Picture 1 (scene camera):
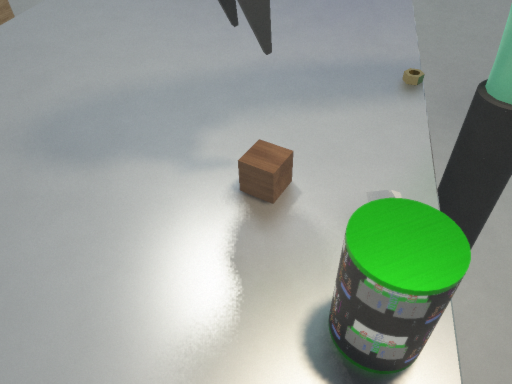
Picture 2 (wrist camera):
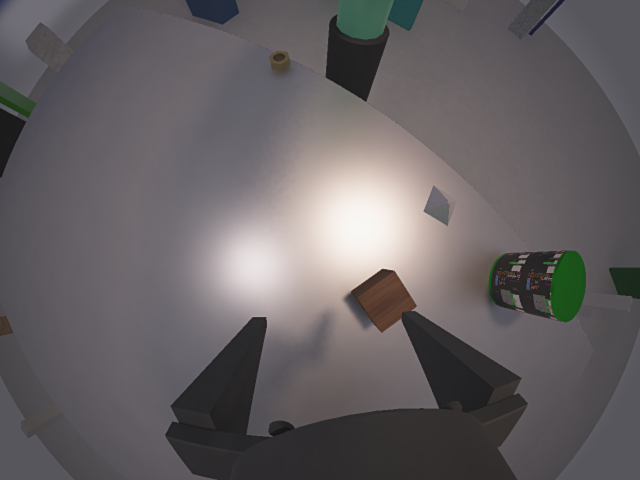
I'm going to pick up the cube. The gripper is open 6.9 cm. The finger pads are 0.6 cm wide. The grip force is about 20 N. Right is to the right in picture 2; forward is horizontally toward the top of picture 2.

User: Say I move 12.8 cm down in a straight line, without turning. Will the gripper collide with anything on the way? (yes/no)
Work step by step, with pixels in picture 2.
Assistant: Path of the gripper's tip: [335, 320] to [324, 287]
Height above the table: 14.3 cm to 1.5 cm
After 10.0 cm, a finger hits the cube at [364, 292].
Answer: yes
